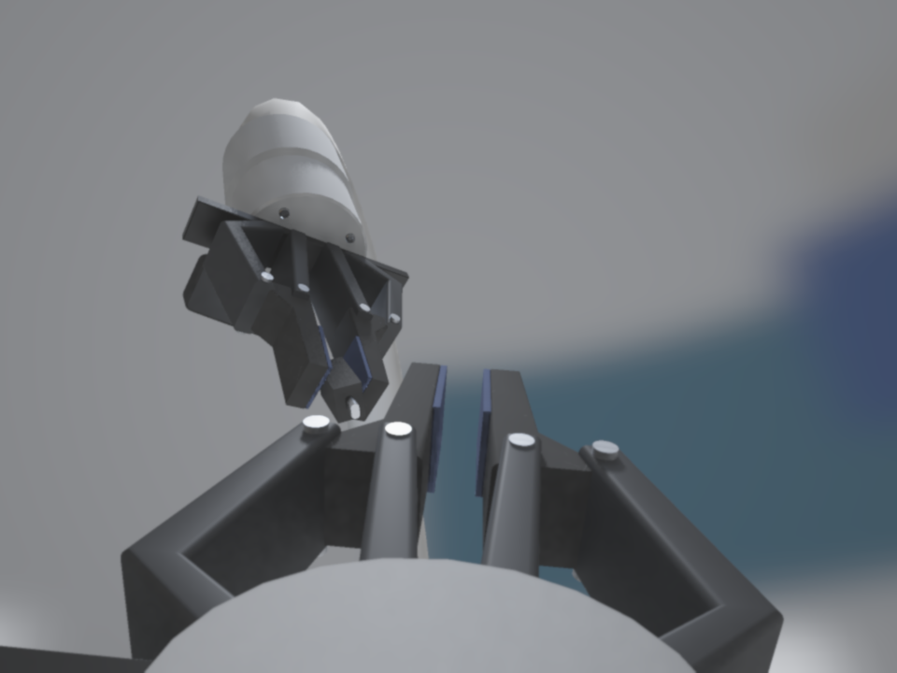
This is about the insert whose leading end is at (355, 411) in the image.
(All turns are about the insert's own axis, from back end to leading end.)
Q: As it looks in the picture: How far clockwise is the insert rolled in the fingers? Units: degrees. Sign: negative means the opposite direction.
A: -30
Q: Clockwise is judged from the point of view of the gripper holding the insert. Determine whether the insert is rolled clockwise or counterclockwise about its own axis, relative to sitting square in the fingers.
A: Clockwise
